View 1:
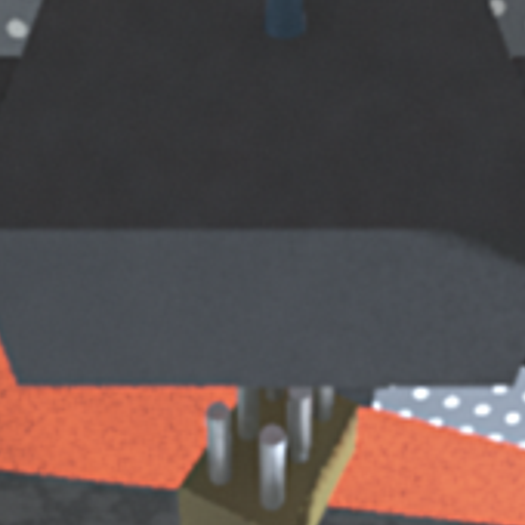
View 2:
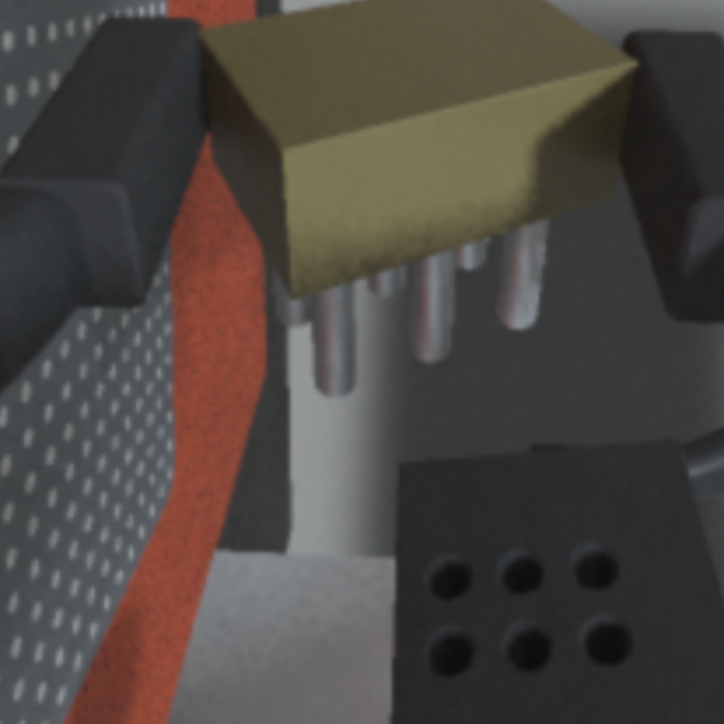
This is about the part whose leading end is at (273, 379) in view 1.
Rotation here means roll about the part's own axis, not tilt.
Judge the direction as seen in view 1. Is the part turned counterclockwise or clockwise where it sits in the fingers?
Clockwise
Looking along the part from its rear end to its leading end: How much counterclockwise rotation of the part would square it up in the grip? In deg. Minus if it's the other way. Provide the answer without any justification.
-28
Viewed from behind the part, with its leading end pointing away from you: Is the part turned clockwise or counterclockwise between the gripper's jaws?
Counterclockwise
